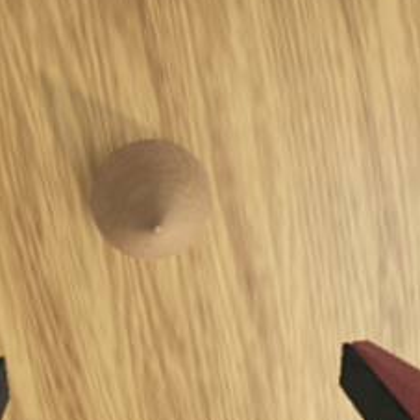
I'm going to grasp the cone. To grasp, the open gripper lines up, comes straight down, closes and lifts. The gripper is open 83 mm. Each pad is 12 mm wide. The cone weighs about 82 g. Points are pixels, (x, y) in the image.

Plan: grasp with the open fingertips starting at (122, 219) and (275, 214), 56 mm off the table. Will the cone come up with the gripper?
Yes.
